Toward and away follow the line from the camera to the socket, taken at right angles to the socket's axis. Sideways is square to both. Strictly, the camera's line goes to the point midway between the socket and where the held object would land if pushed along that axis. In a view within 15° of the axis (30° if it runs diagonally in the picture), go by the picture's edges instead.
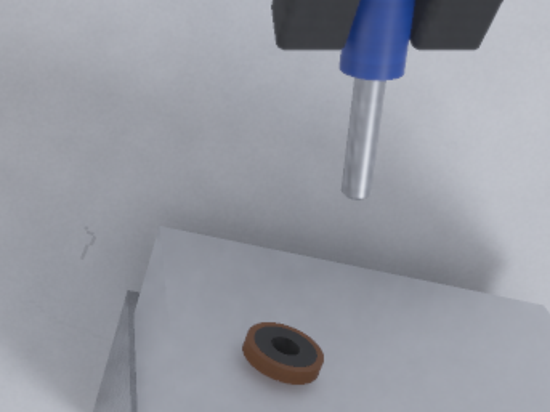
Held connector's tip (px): (355, 195)
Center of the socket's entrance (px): (285, 346)
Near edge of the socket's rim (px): (282, 353)
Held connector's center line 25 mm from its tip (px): (378, 16)
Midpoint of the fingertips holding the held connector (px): (373, 27)
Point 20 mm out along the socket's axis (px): (328, 235)
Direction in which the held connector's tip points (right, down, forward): [0.00, 0.90, 0.43]
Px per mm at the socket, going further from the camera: 3.4
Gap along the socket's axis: 29 mm
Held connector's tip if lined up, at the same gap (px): (348, 182)
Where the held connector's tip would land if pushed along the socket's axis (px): (290, 362)
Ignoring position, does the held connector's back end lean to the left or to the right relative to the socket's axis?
Left
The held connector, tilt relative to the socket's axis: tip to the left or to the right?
Right
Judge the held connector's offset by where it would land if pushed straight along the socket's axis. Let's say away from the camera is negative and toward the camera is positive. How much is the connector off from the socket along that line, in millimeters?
+4 mm
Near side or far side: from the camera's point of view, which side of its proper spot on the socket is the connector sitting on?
Near side
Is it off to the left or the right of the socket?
right
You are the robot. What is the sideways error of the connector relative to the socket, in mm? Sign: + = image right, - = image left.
+2 mm
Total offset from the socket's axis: 4 mm
